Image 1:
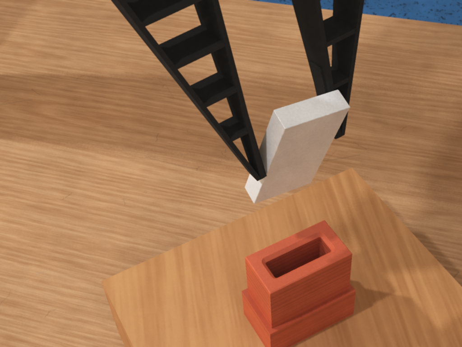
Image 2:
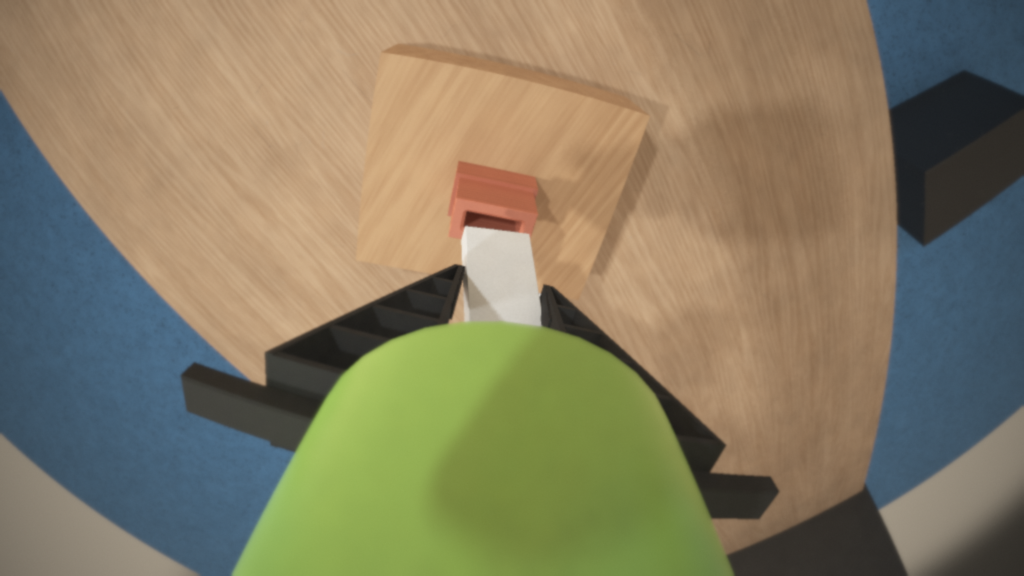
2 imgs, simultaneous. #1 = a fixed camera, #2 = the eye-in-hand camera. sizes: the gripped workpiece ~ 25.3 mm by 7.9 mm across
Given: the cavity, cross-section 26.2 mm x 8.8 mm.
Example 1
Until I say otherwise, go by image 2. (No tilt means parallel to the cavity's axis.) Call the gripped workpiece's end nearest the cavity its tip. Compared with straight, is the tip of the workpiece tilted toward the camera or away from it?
The tip is tilted 17.5° toward the camera.
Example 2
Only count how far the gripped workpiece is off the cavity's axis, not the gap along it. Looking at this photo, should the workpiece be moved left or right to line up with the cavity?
It should be moved left.
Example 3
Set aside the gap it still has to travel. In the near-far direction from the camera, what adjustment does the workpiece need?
Move it farther from the camera.
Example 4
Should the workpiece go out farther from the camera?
Yes
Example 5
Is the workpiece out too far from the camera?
No
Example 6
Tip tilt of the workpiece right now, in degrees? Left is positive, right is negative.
+3.1°
